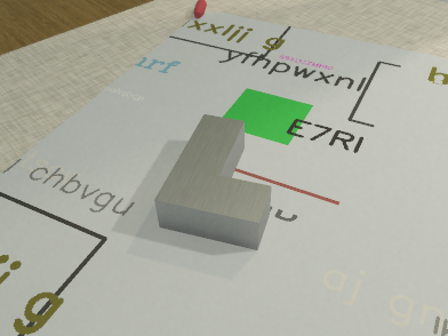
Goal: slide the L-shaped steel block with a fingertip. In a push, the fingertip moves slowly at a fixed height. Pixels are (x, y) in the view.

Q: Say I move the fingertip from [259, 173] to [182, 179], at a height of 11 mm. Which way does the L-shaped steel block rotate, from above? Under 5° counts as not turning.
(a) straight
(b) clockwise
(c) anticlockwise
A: c
